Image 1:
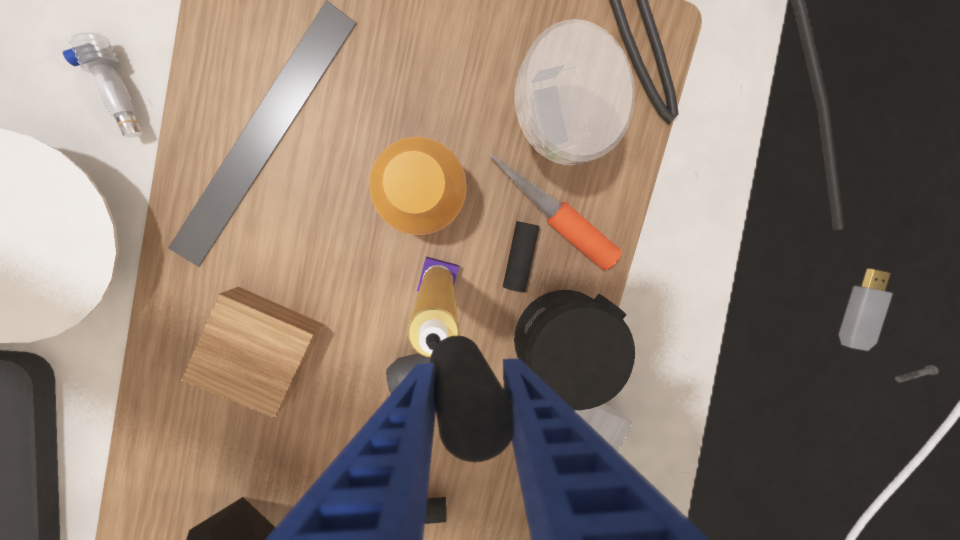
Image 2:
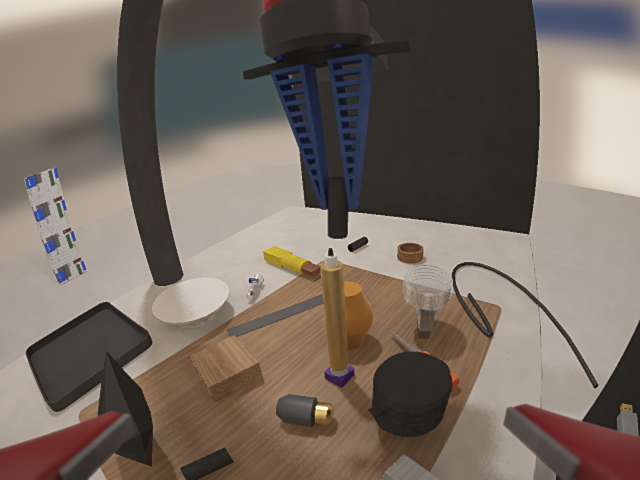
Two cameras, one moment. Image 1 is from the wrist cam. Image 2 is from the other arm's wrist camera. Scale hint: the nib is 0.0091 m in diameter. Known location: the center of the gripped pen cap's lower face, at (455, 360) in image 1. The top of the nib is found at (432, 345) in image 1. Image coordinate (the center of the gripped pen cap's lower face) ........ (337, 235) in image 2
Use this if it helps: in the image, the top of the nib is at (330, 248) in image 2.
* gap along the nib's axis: 1.1 cm
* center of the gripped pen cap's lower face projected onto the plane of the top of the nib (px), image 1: (454, 347)
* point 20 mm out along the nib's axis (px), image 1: (430, 371)
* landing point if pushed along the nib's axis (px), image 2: (338, 250)
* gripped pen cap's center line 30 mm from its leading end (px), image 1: (471, 404)

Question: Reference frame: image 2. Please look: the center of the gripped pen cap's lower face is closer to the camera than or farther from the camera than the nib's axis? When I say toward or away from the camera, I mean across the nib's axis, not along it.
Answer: closer

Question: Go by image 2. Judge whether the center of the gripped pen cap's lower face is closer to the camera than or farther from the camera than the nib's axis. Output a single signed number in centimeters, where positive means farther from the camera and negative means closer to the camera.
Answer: -0.3
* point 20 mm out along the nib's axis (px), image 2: (328, 221)

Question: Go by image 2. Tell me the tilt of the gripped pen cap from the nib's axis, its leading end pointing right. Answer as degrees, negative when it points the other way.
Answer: -5

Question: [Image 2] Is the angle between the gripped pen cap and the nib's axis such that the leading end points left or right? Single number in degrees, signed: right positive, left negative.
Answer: -5
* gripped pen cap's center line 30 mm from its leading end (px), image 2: (338, 191)

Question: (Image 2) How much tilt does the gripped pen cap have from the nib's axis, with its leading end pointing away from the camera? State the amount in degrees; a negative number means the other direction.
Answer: -2

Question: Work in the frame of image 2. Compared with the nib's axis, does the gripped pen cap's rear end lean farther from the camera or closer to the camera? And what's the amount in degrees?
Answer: farther, 2 degrees

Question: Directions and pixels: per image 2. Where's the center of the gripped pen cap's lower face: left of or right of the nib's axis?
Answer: right

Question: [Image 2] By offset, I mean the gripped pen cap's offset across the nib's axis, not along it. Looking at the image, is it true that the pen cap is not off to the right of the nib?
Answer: No

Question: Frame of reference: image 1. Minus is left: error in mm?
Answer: 6 mm

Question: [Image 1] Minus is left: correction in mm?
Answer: -6 mm

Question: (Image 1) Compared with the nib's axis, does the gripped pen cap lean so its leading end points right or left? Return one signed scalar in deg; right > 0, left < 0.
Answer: -4

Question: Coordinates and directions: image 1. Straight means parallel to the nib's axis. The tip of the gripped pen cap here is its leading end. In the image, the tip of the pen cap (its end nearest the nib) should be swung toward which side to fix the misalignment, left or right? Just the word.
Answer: right
